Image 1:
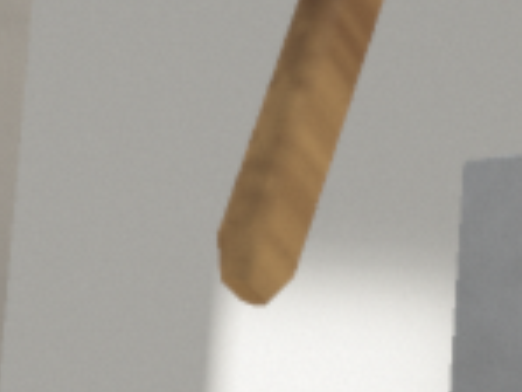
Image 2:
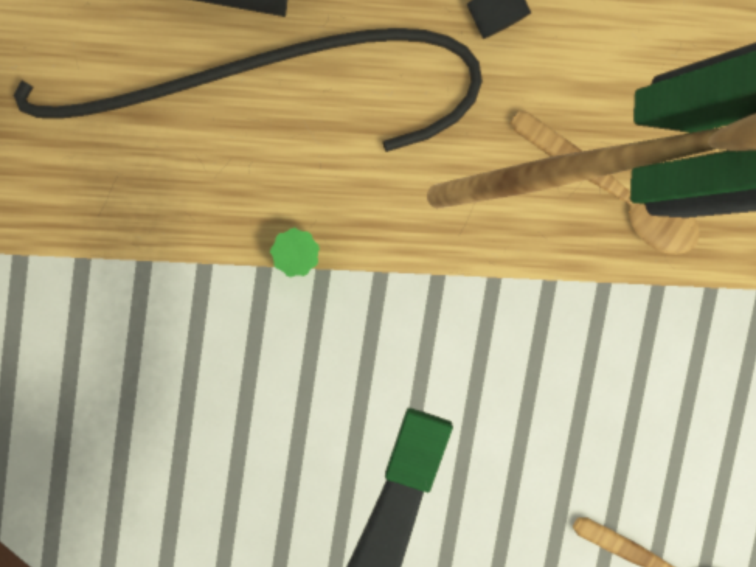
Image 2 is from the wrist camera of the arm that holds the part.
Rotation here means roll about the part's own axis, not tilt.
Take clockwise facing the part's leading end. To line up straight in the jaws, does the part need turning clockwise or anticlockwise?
anticlockwise
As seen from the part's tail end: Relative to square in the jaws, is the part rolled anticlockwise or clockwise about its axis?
anticlockwise
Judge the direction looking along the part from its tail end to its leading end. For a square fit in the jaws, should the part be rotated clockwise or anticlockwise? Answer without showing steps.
clockwise
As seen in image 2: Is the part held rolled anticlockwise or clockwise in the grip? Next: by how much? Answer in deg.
16° anticlockwise
